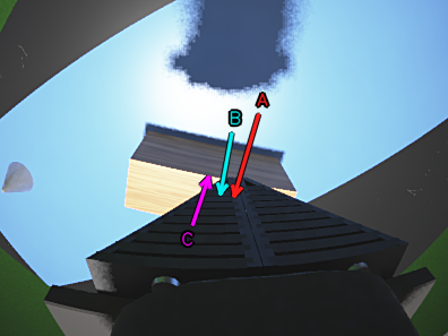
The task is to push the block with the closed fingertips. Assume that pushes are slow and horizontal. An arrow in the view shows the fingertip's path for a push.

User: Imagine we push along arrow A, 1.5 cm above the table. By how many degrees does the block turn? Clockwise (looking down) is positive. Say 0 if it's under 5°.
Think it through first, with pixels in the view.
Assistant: The push goes from (258, 114) to (234, 195).
In the view, it goes mostly down.
The center of mass is at (209, 181). Projected to the push's height, it's at (209, 171).
The push's line passes right of the center of mass.
Pushing down, right of the center of mass, turns it clockwise.
Answer: 38
